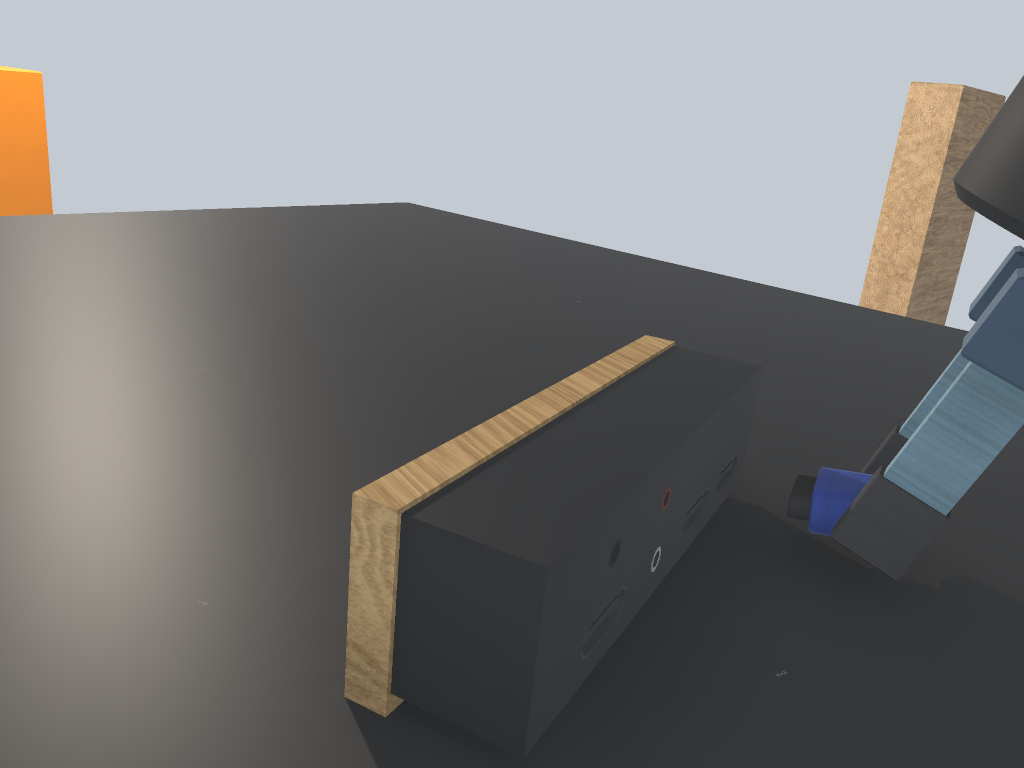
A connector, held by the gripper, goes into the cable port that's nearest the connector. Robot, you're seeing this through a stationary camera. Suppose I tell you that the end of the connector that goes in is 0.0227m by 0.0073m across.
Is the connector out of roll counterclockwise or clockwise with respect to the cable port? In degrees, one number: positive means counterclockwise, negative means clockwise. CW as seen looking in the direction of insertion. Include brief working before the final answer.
Across its leading end, its midline runs from (791, 506) to (794, 483)
Matched to the cable port, that would run from (791, 506) to (794, 483)
So it's rolled about 0°
Final answer: 0
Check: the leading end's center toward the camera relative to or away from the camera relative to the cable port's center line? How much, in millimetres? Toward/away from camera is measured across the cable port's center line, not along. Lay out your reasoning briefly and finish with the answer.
Leading end at (793, 495), cable port at (726, 474)
Gap along the axis ≈ 20.5 mm
Pushed straight in, it lands at (725, 475)
Its miss has a component of 0.6 px toward the camera
Scale that way ≈ 0.61 px/mm
Offset = 0.6 / 0.61 = 1.0 mm
Final answer: 1.0 mm toward
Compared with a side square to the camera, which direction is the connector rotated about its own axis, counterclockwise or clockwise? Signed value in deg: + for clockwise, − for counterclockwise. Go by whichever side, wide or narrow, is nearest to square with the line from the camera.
-22
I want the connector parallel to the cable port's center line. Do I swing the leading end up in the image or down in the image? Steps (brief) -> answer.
Leading end at (793, 495)
10 mm back along its center line: (828, 500)
If it were straight, that would be at (827, 505)
The difference has a component of 4.2 px up in the image
At about 3.41 px/mm, that's 4.2 / 3.41 = 1.2 mm
Its back end leans asin(1.2 / 10) = 7° that way, so its leading end points down in the image
Final answer: up
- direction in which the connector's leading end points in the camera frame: [-0.91, -0.12, 0.41]
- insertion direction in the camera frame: [-0.87, -0.24, 0.43]
